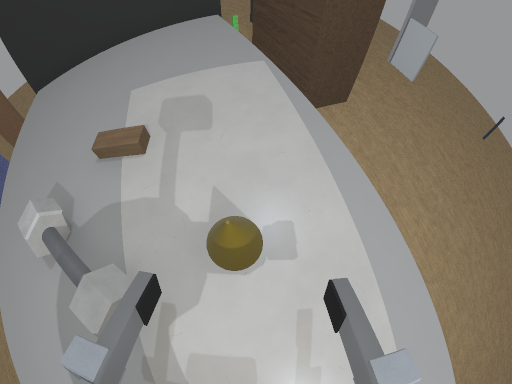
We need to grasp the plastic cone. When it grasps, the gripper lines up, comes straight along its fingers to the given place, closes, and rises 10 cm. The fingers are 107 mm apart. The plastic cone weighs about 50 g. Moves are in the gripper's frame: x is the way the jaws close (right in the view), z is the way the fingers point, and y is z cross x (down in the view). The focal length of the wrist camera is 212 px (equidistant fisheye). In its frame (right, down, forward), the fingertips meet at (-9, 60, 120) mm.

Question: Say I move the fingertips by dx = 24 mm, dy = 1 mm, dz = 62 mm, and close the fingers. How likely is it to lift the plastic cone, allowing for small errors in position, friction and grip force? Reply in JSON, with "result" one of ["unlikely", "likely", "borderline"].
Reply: {"result": "borderline"}

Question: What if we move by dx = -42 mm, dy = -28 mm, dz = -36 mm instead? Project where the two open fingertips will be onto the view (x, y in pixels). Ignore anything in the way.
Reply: (64, 272) and (265, 306)

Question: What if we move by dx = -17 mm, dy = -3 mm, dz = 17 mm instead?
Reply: (145, 261) and (296, 269)

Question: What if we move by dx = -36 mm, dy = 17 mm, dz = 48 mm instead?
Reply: (145, 255) and (264, 264)

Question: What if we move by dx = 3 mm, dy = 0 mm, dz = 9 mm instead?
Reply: (167, 275) and (326, 279)
